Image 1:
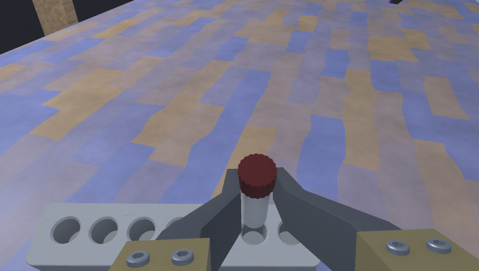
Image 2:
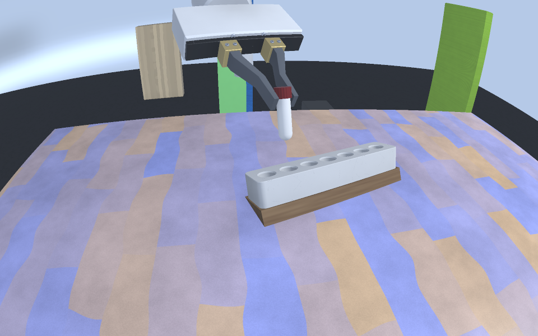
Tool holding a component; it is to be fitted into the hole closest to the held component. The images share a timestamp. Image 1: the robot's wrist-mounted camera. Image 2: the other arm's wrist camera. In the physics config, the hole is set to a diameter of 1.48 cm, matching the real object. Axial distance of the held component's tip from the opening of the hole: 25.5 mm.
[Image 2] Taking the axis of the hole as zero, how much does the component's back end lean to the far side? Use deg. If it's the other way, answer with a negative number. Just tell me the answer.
-2.3
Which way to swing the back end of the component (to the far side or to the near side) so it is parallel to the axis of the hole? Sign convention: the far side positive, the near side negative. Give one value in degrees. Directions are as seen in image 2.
2.3
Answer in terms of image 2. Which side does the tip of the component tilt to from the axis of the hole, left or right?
left
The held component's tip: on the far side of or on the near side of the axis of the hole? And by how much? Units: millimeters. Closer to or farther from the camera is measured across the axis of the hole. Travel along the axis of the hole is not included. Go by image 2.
3.7 mm to the far side
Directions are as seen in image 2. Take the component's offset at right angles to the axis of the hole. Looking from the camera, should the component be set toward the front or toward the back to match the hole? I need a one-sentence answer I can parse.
It should be set toward the front.
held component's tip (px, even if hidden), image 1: (253, 220)
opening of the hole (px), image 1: (254, 231)
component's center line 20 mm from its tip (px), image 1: (255, 202)
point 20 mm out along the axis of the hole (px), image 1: (256, 218)
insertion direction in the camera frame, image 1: [-0.01, 0.58, 0.81]
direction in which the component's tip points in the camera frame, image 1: [0.00, 0.62, 0.78]
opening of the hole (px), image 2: (288, 168)
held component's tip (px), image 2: (285, 140)
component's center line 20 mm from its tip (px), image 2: (284, 118)
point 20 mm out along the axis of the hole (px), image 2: (286, 147)
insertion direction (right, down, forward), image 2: [0.11, 0.95, 0.29]
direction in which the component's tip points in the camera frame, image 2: [0.08, 0.94, 0.33]
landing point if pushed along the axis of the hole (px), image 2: (288, 167)
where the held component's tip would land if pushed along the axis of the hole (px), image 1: (251, 237)
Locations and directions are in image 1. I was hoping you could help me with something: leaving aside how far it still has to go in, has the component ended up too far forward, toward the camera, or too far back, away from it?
forward
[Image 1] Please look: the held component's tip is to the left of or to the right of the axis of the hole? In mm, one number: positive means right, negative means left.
-1.2
